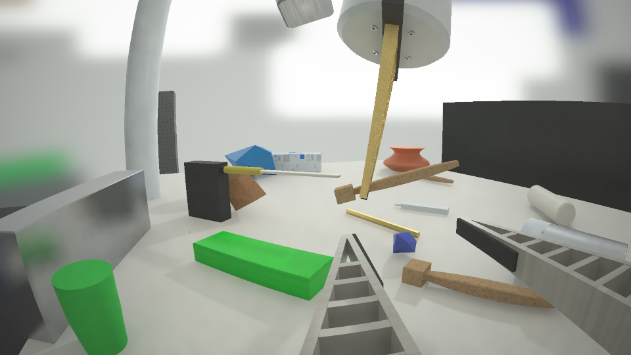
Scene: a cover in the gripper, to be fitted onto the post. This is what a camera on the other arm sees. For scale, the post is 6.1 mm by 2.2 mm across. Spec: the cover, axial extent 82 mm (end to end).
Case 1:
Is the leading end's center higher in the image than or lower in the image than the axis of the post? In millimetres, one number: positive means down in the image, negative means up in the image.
13.2
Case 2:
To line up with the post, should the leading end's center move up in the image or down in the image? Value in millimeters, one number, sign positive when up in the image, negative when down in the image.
13.2
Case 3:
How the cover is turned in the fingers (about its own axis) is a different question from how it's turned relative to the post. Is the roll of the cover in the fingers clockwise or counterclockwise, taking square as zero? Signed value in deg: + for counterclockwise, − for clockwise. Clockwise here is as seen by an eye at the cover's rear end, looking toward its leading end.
14
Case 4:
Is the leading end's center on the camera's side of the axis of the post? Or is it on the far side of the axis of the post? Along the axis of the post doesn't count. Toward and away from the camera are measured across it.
camera's side
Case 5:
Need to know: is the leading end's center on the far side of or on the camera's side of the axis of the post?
camera's side
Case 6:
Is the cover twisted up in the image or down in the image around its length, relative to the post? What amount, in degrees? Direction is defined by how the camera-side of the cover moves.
up, 3°
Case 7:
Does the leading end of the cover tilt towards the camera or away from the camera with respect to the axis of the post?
towards
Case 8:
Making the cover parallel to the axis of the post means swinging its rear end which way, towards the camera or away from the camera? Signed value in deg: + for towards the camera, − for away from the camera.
13
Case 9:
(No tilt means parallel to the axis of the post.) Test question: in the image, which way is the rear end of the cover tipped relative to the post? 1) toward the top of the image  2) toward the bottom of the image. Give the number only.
1
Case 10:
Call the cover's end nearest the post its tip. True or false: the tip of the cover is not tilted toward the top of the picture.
True
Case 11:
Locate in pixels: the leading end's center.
(336, 196)
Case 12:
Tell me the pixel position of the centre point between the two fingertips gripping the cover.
(363, 198)
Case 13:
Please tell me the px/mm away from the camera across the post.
0.5
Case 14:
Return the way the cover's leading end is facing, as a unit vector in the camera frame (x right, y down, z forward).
[-0.95, 0.26, 0.16]
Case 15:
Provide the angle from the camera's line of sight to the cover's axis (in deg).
84°
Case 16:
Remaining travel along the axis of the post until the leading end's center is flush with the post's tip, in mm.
3.0 mm
